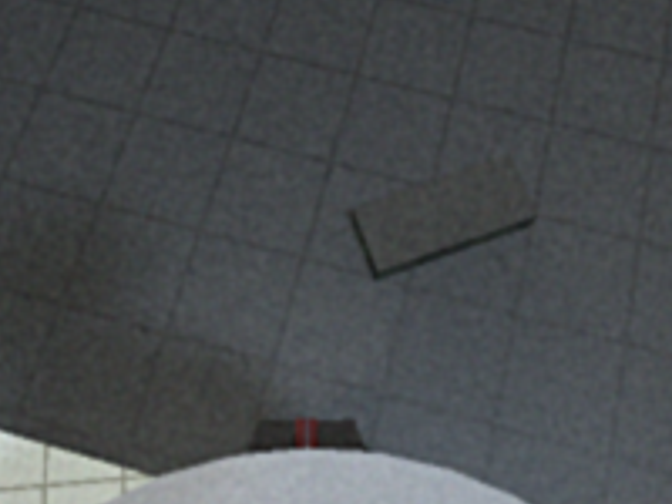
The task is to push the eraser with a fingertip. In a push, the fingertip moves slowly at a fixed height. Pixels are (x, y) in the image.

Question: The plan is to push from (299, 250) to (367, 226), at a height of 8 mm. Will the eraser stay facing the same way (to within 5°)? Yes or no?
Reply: Yes
